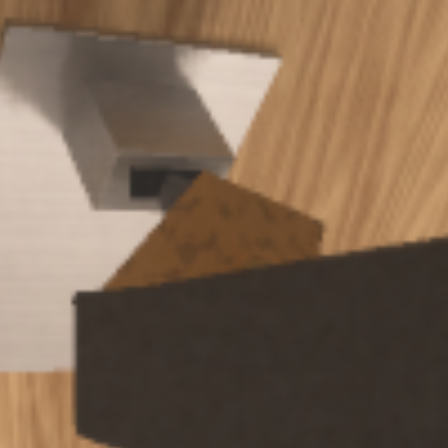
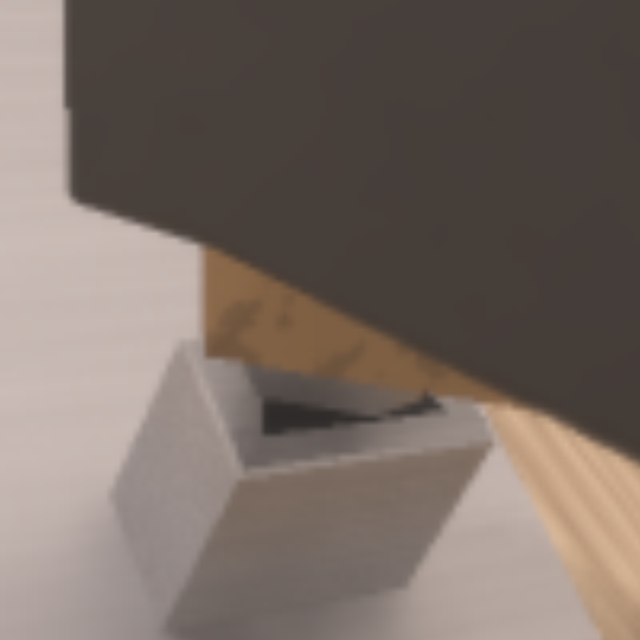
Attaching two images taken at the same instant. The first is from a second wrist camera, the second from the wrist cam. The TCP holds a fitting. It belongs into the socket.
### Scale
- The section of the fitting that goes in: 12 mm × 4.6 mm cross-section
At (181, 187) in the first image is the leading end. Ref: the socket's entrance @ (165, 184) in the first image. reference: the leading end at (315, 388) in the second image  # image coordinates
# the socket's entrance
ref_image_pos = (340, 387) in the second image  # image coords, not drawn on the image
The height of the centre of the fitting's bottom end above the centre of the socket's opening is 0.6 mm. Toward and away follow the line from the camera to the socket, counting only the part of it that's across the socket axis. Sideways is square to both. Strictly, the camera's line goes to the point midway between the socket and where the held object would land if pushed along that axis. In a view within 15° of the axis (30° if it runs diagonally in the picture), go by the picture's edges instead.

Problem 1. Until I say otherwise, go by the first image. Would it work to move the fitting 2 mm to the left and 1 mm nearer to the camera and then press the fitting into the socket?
Not yet. Twist the fitting 19.0° anticlockwise, as seen from its back end. Then make that move, and push it straight in.
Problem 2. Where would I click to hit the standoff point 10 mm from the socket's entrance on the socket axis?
(189, 231)
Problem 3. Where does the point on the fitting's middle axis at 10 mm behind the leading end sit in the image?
(205, 233)
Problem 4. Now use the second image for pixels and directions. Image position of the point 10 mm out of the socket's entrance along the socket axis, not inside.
(392, 291)
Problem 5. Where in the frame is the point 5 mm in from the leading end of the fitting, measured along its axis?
(340, 340)
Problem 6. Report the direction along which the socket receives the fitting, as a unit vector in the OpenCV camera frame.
[-0.33, 0.72, 0.62]
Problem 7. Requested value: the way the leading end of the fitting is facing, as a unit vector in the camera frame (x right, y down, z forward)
[-0.33, 0.72, 0.62]
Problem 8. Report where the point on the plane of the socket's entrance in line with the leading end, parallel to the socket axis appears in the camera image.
(312, 393)
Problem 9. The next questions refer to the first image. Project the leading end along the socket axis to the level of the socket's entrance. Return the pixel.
(179, 184)
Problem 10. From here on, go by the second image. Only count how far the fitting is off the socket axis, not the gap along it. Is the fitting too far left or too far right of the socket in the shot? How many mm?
Left, 1 mm
